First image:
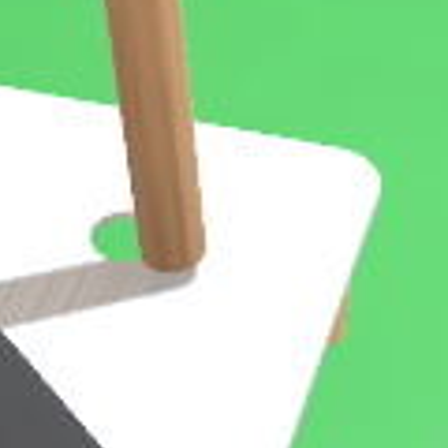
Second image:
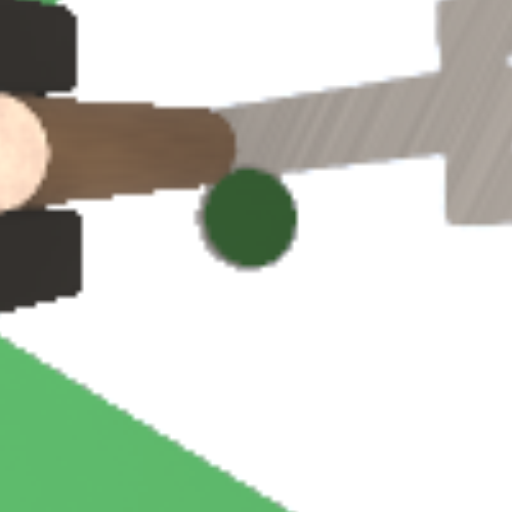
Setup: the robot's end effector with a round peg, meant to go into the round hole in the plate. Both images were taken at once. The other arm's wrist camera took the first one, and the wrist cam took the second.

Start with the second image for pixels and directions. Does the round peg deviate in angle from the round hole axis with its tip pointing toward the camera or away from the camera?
away
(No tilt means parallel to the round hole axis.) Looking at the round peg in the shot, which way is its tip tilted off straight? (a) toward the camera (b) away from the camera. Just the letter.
b
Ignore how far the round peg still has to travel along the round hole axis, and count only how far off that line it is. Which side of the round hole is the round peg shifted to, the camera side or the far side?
The far side, 3.7 mm.
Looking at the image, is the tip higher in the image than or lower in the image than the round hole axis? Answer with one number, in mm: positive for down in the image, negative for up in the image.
-7.8
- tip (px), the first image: x=173, y=249
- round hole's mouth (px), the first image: x=130, y=233
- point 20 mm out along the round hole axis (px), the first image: x=128, y=105
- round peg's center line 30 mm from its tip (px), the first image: x=148, y=52
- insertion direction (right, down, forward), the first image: [0.02, 0.61, 0.79]
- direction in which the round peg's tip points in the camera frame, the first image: [0.12, 0.59, 0.80]
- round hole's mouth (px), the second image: x=246, y=218
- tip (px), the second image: x=196, y=147
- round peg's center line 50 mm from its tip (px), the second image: x=52, y=151
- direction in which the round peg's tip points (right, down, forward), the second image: [0.38, 0.04, 0.93]
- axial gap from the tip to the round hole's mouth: 2.9 mm
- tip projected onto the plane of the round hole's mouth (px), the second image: x=205, y=147
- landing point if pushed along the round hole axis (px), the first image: x=173, y=267
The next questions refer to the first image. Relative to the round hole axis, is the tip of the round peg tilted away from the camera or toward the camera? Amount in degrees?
away, 1°
